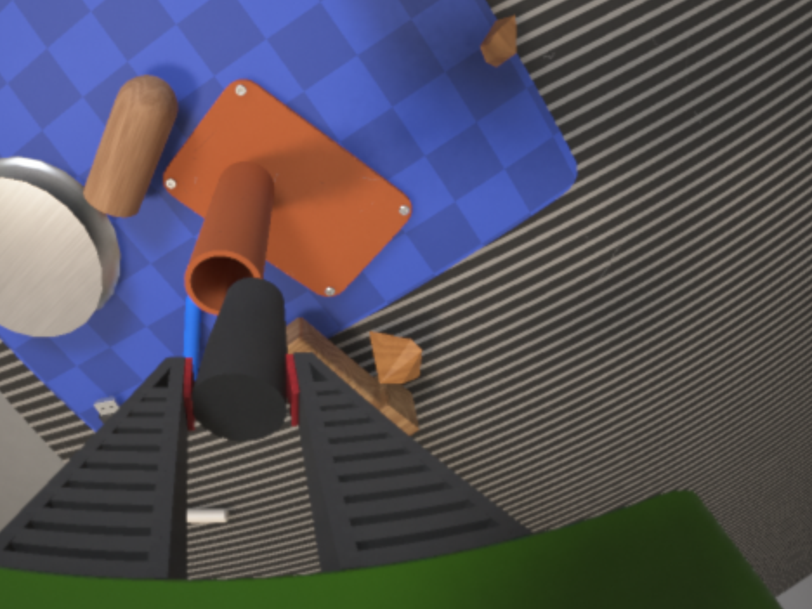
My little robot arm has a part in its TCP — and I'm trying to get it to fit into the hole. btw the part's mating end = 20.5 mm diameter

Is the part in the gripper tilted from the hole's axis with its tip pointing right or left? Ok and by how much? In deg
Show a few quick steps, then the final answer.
Tip at [254, 302]
30 mm back along its center line: [244, 369]
If it were straight, that would be at [245, 369]
The difference has a component of 1.2 px left
At about 4.16 px/mm, that's 1.2 / 4.16 = 0.3 mm
Its back end leans asin(0.3 / 30) = 1° that way, so its tip points right
=> 1 degree right

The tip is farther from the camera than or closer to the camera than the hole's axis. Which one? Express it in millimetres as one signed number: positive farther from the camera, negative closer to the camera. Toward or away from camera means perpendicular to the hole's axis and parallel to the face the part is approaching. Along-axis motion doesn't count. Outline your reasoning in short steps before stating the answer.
Tip at [254, 302], hole at [222, 284]
Gap along the axis ≈ 21.6 mm
Pushed straight in, it lands at [260, 264]
Its miss has a component of 26.4 px closer to the camera
Scale that way ≈ 2.66 px/mm
Offset = 26.4 / 2.66 = 9.9 mm
=> -9.9
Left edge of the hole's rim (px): [190, 277]
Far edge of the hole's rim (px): [218, 310]
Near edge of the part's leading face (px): [259, 278]
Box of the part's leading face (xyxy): [225, 277, 284, 326]
